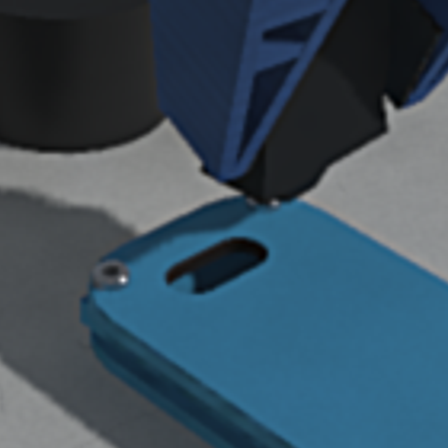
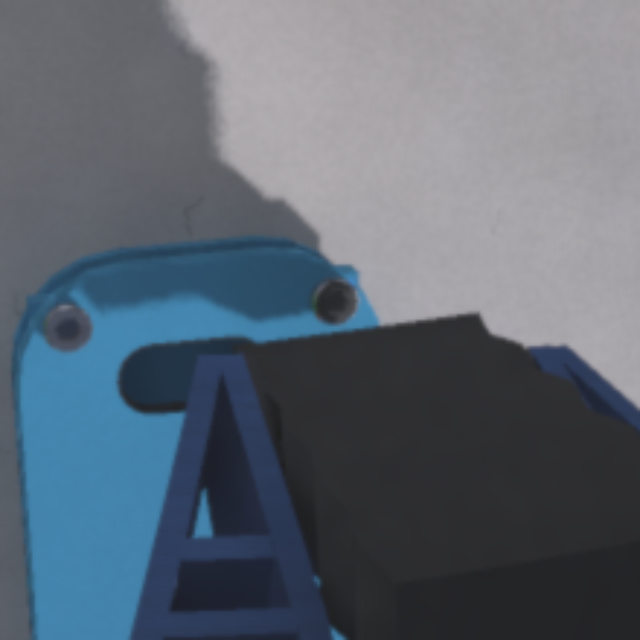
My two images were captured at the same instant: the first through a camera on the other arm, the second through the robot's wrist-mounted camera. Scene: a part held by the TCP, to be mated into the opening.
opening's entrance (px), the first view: (217, 264)
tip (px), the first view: (295, 190)
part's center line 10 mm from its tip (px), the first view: (296, 124)
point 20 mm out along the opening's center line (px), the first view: (221, 129)
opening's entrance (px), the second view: (194, 375)
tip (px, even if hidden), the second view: (346, 368)
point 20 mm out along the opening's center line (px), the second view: (232, 440)
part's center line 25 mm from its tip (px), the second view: (414, 446)
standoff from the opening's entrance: 4.9 mm
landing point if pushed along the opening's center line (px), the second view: (334, 355)
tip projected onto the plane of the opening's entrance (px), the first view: (293, 221)
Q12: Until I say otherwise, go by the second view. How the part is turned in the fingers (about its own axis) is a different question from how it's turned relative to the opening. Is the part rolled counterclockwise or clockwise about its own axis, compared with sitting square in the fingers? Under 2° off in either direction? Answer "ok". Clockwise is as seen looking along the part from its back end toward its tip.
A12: counterclockwise
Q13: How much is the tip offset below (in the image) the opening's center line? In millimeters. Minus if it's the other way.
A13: -1.8
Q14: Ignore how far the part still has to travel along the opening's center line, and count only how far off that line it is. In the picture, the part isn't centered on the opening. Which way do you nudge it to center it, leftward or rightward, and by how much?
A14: Leftward, 14.4 mm
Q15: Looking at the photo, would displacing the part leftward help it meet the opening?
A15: Yes
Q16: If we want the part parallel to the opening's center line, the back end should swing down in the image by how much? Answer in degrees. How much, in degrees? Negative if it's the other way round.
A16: +1
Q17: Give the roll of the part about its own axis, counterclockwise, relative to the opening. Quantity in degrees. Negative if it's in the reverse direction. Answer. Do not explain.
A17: +2
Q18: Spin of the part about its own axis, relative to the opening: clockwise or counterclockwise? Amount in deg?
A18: 2° counterclockwise
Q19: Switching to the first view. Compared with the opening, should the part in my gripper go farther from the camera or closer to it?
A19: It should go closer to the camera.
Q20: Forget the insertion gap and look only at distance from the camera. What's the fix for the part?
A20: Move it toward the camera.
